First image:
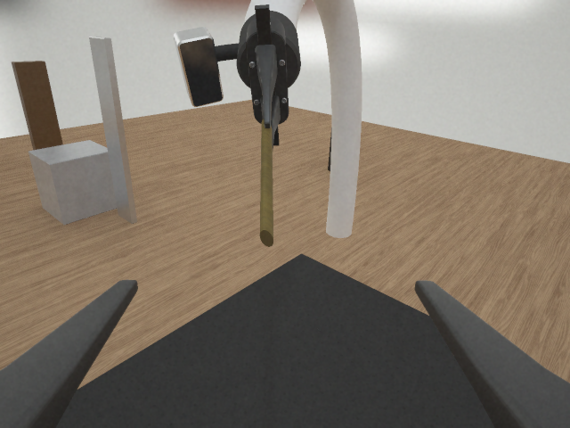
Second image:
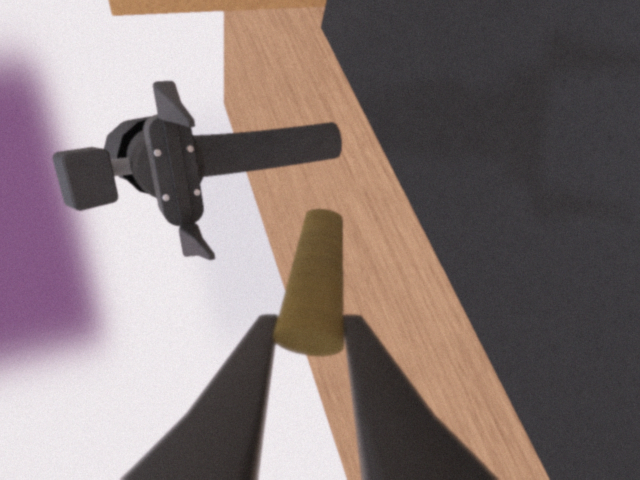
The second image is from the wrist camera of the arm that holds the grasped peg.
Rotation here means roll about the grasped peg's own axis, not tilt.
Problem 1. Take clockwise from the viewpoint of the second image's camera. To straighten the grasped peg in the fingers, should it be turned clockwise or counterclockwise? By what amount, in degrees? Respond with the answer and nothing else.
7° counterclockwise

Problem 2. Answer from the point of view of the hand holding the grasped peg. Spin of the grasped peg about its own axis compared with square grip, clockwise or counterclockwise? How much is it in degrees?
7° clockwise

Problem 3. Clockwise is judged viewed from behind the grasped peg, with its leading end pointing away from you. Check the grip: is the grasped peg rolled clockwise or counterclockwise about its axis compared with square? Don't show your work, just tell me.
Clockwise
